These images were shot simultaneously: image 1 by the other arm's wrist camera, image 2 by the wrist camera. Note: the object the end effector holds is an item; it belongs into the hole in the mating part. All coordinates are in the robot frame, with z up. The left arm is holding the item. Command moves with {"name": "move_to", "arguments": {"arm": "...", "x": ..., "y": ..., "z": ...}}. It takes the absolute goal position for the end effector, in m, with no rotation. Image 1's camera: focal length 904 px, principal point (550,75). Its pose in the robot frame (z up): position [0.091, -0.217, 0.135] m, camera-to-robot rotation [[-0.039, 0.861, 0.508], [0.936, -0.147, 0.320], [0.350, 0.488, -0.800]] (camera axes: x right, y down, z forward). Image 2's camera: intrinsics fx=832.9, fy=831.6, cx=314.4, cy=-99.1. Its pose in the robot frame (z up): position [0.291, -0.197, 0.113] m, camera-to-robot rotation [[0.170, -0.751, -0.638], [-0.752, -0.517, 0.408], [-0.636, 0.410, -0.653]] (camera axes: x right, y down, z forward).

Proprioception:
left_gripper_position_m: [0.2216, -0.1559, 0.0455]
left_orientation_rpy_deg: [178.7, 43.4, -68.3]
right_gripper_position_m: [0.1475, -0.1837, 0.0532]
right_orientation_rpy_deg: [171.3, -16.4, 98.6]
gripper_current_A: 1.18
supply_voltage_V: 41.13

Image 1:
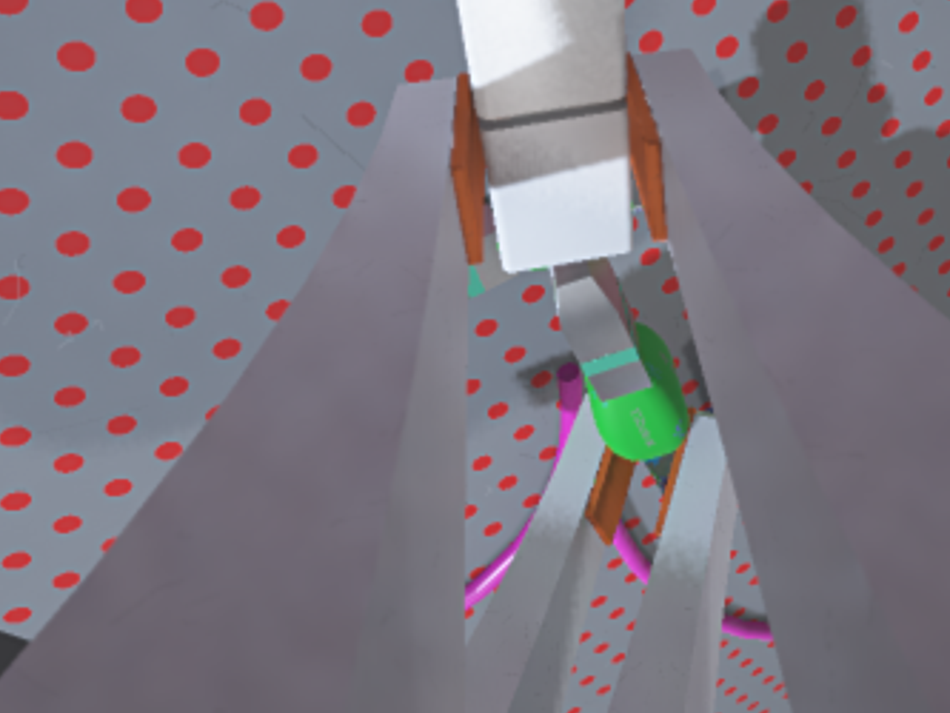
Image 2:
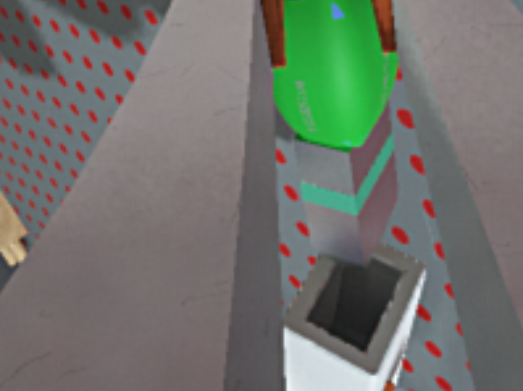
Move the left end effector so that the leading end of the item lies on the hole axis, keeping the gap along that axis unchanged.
{"name": "move_to", "arguments": {"arm": "left", "x": 0.2217, "y": -0.1567, "z": 0.0452}}
